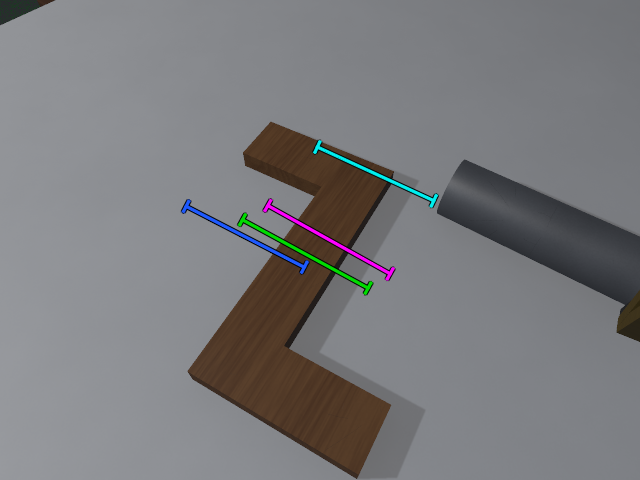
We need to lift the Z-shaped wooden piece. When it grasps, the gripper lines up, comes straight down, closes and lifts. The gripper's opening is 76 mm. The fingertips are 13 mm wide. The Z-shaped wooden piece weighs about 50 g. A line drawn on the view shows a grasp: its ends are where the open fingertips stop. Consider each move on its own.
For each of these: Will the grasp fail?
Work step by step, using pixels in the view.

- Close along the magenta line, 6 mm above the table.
Open fingertips: [267, 205] and [390, 273]
Way in: clear.
The fingers overlap it by 5 mm from their tips.
Width at the pads: 30 mm
Once gripped, the pads press on it head-on.
Weight: about 50 g
Center of mass: [304, 263], 18 mm horizontally from the middle of where it's gripped
The pads can hold that.
Answer: No

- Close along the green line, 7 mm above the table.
Open fingertips: [242, 219] and [368, 288]
Way in: clear.
The fingers overlap it by 4 mm from their tips.
Width at the pads: 30 mm
Once gripped, the pads press on it head-on.
Weight: about 50 g
Center of mass: [304, 263], 4 mm horizontally from the middle of where it's gripped
The pads can hold that.
Answer: No
